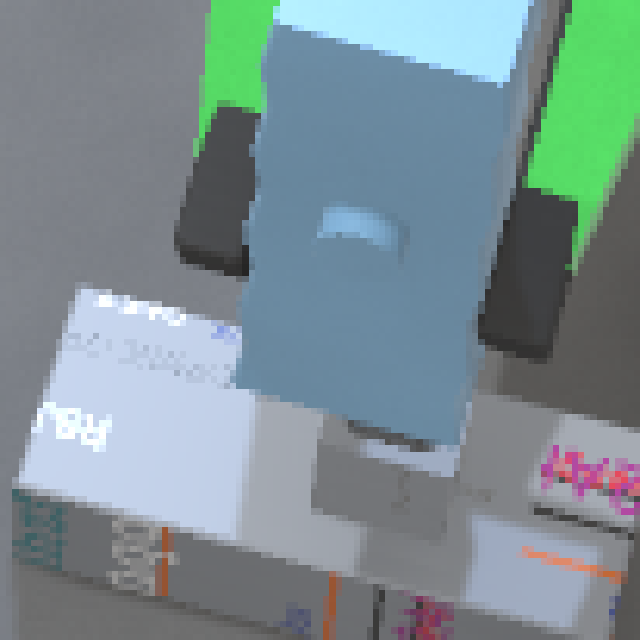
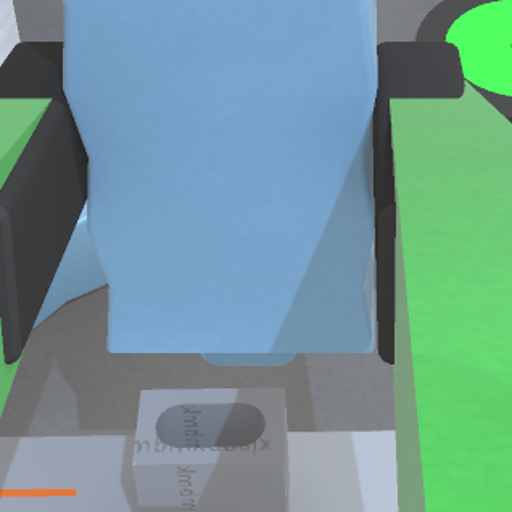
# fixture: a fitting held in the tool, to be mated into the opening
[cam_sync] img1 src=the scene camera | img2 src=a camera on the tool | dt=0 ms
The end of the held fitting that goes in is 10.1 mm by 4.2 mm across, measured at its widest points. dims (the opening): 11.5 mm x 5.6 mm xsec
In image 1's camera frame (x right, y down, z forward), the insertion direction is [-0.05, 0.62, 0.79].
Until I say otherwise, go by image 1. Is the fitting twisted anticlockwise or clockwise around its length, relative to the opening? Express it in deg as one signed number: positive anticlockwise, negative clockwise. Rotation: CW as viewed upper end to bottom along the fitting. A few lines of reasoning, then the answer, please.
Across its bottom, its midline runs from (314, 383) to (398, 406)
Matched to the opening, that would run from (314, 383) to (398, 405)
So it's rolled about 1° clockwise
=> -1

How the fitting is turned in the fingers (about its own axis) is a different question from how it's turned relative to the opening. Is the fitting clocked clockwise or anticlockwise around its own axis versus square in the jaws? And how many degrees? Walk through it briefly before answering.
Across its bottom, its midline runs from (314, 383) to (398, 406)
Square in the fingers, that would run from (314, 383) to (398, 406)
So it's rolled about 0°
=> 0°

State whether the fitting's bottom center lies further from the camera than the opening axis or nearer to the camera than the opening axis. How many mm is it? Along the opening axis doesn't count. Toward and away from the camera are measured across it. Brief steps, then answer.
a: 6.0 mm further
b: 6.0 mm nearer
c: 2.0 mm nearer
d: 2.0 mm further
Image 1: bottom at (356, 394), opening at (395, 422)
Image 2: bottom at (249, 350), opening at (210, 425)
Let g be the gap along the axis, d the offset away from image 1's camera, and s the offset to the right in image 1
s ≈ -4.7 mm
In image 1 it looks 2.3 mm out along the axis: 0.46 g + 0.89 d + 0.01 s = 2.3
In image 2 it looks 6.9 mm out along the axis: 0.6 g - 0.8 d + 0.02 s = 6.9
Solving: g = 9.0 mm, d = -2.0 mm
=> c

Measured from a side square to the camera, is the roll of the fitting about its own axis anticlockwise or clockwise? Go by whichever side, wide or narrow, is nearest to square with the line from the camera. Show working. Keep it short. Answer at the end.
Across its bottom, its midline runs from (314, 383) to (398, 406)
Square to the camera, that would run from (313, 388) to (399, 400)
So it's rolled about 9° clockwise
=> clockwise

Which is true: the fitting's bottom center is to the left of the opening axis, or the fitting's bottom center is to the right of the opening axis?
left

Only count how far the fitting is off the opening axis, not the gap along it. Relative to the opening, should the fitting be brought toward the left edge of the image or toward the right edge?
It should be brought toward the right edge.

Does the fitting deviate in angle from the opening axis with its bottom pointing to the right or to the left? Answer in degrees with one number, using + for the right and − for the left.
0
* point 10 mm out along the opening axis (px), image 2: (204, 364)
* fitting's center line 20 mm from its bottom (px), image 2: (239, 213)
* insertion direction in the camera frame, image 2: [0.00, 0.76, 0.65]
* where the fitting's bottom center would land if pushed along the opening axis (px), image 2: (253, 404)
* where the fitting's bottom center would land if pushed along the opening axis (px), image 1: (351, 433)

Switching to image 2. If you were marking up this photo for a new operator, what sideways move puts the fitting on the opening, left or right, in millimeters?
Left, 4.7 mm
